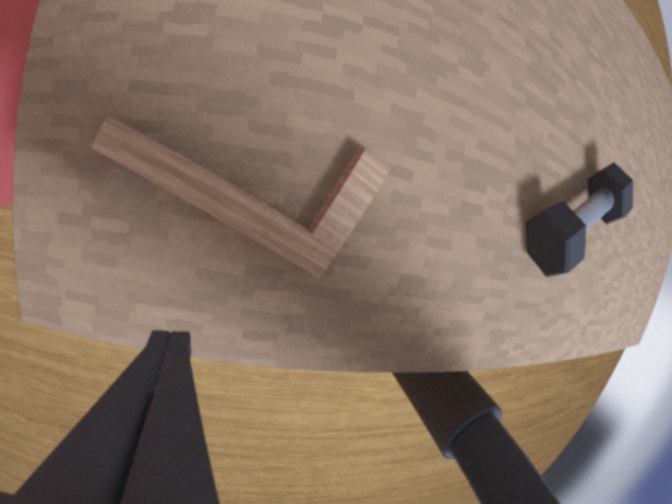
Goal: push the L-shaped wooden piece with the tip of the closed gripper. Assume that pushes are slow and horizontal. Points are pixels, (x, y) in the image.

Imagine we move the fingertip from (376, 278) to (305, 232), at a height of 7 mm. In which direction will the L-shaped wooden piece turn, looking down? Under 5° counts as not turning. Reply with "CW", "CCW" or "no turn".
no turn
